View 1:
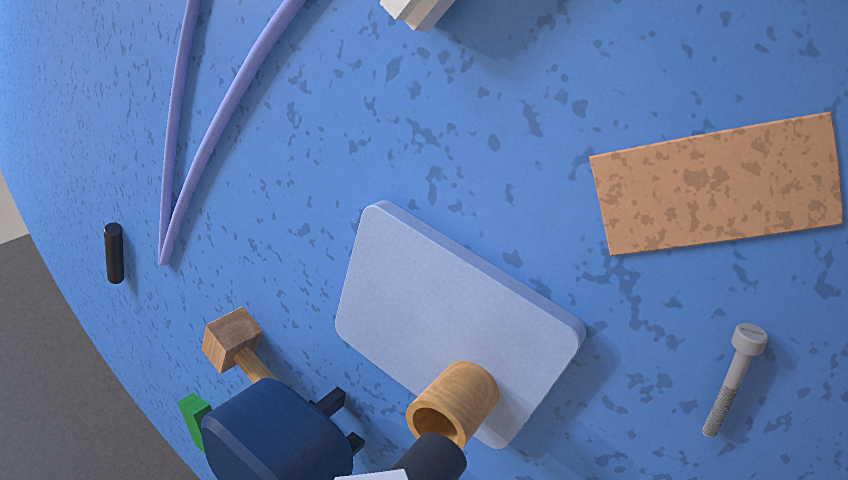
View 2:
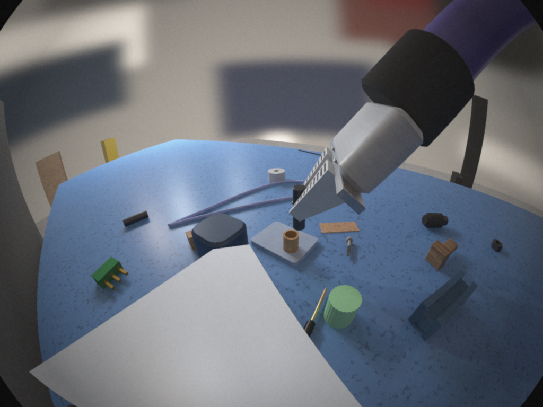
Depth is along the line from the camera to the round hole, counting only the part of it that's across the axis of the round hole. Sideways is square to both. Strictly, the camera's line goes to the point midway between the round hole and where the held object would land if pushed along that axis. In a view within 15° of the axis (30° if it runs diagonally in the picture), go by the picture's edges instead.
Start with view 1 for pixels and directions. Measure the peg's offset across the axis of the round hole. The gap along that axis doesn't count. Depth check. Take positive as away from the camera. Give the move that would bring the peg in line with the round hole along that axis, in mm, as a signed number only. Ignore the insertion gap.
+5.9
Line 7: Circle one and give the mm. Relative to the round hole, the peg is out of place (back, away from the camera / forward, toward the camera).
Forward, toward the camera, 5.9 mm
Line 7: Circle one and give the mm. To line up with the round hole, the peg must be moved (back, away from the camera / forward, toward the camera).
Back, away from the camera, 5.9 mm
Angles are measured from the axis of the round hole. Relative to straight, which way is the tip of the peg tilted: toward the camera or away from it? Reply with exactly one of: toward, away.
toward
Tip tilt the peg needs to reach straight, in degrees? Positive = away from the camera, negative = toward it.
+2°
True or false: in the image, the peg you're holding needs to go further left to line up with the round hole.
True
